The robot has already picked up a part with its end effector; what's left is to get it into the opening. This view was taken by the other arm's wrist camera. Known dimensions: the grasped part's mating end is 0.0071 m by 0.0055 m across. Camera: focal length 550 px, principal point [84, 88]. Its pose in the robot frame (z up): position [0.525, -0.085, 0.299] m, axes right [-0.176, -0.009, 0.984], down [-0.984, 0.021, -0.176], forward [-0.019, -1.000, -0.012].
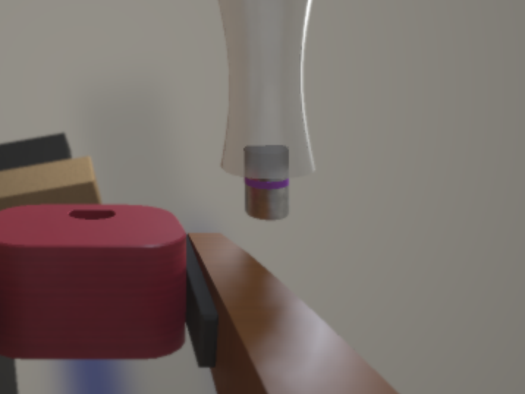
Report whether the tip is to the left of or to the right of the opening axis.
right
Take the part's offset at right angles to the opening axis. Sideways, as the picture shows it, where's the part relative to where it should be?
Too far right
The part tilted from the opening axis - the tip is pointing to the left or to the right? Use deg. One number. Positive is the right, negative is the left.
2
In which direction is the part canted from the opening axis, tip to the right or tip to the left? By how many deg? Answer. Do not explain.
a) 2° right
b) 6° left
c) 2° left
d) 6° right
a
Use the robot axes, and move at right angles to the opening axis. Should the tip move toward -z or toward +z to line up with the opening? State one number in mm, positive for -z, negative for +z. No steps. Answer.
29
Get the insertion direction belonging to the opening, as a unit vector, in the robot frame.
[-0.98, 0.00, -0.18]
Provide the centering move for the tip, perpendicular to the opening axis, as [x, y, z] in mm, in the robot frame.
[5.2, -1.8, -29.0]
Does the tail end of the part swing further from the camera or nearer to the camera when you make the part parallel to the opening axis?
further
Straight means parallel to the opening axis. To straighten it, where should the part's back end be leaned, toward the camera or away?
It should be leaned away from the camera.
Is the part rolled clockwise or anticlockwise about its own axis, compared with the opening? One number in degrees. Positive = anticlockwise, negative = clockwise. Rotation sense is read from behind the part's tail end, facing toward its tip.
-7
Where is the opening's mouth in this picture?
[91, 213]
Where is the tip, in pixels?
[267, 212]
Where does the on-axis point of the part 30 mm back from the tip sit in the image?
[264, 34]
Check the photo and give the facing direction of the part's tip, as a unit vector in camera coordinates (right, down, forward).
[0.06, 0.99, 0.13]
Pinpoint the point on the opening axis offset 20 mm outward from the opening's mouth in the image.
[91, 97]
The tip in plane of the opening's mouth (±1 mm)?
yes
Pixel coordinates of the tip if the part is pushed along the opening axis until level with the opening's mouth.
[267, 216]
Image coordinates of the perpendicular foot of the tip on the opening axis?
[91, 209]
